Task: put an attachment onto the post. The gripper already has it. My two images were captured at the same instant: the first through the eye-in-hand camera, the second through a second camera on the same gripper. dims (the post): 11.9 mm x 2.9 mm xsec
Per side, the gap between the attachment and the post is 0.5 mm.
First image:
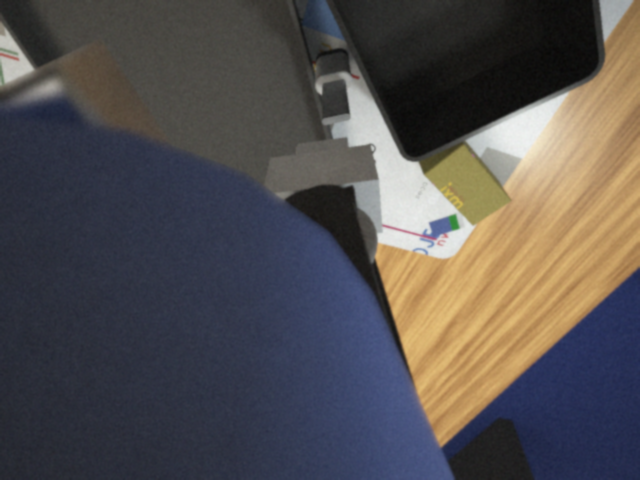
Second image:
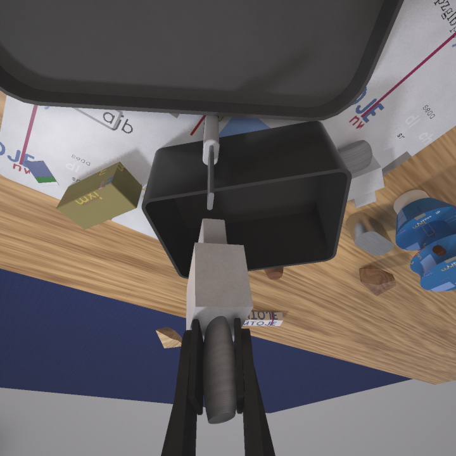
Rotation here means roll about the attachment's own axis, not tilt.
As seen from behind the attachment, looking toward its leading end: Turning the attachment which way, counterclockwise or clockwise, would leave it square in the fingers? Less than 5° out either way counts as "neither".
Counterclockwise
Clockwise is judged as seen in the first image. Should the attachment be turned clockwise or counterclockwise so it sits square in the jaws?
Counterclockwise
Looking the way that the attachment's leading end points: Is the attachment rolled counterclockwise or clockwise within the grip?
Clockwise
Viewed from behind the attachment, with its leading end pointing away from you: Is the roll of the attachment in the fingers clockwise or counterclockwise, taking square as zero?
Clockwise
